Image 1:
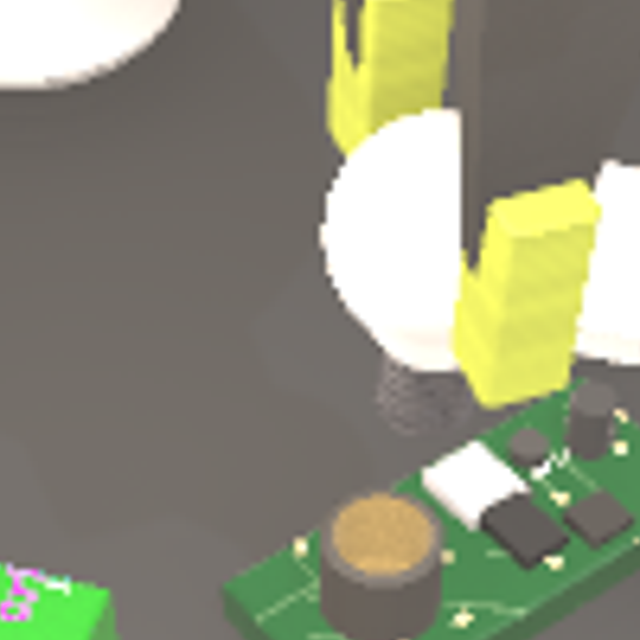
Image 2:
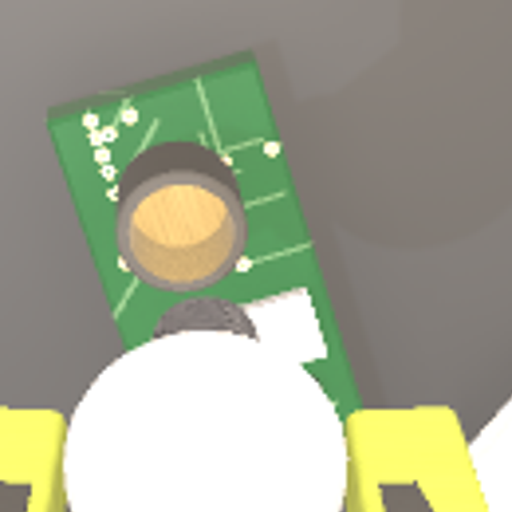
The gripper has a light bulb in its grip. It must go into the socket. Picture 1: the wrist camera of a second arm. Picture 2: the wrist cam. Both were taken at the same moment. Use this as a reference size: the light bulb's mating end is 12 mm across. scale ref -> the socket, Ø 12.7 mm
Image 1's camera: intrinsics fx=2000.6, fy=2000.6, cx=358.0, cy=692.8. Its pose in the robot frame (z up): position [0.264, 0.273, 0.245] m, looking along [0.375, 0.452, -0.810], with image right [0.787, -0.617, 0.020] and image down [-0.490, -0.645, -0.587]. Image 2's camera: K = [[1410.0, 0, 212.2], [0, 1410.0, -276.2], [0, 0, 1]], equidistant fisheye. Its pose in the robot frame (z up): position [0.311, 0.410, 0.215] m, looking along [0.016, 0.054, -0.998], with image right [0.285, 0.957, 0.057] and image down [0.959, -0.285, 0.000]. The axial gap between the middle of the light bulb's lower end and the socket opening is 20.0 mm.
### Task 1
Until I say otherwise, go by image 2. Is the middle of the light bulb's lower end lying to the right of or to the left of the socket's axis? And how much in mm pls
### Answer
right, 1.3 mm
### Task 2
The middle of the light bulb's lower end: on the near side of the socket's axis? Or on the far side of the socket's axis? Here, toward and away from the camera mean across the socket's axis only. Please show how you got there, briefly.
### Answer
Image 2: leading end at (205, 342), socket at (181, 234)
Image 1: leading end at (423, 402), socket at (382, 534)
Let g be the gap along the axis, d the offset away from image 2's camera, and s the offset to the right in image 2
s ≈ 1.3 mm
In image 2 it looks 12.2 mm out along the axis: 0.36 g + 0.93 d - 0.01 s = 12.2
In image 1 it looks 15.9 mm out along the axis: 0.65 g + 0.38 d + 0.66 s = 15.9
Solving: g = 20.0 mm, d = 5.4 mm
Answer: far side
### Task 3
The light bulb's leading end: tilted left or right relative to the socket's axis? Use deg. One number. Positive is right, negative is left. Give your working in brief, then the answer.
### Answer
Leading end at (205, 342)
30 mm back along its center line: (205, 483)
If it were straight, that would be at (223, 480)
The difference has a component of 18.1 px left
At about 11.36 px/mm, that's 18.1 / 11.36 = 1.6 mm
Its rear end leans asin(1.6 / 30) = 3° that way, so its leading end points right
Answer: +3
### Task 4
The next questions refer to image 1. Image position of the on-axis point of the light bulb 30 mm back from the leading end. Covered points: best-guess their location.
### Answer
(444, 214)
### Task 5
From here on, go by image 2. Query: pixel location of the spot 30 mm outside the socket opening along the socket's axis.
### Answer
(192, 337)
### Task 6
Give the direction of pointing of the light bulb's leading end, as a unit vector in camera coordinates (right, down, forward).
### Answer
[0.00, -0.01, 1.00]
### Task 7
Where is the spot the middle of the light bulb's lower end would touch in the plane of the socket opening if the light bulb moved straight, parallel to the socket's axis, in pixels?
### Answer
(197, 274)
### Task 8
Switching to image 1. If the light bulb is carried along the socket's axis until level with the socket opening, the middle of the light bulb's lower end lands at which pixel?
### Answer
(416, 513)
